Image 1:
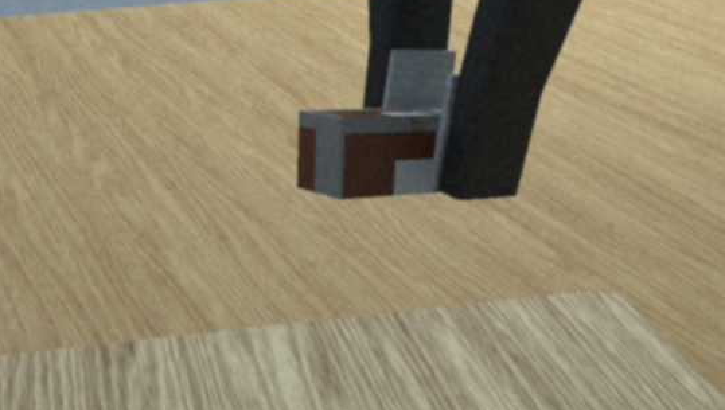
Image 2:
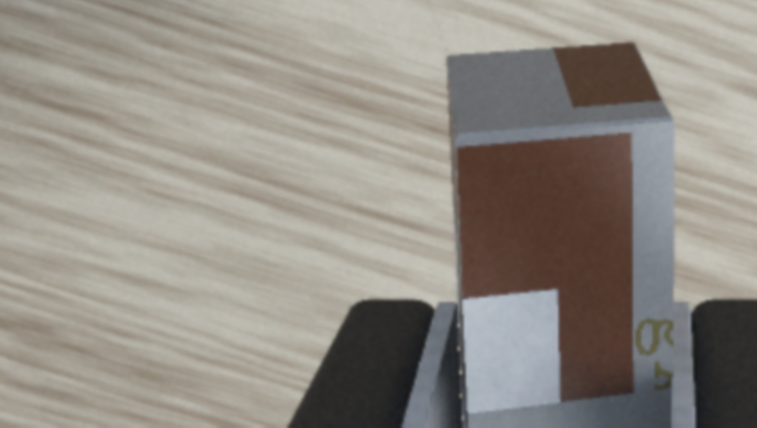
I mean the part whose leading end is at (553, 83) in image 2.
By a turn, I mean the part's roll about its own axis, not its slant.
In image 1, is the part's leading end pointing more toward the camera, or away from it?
Toward
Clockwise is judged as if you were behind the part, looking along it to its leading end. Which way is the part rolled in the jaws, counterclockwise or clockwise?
Clockwise
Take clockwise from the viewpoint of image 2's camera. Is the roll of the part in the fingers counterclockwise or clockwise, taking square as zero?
Counterclockwise
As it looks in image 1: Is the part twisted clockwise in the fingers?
No
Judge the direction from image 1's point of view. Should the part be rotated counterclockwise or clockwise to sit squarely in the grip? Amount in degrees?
11° clockwise
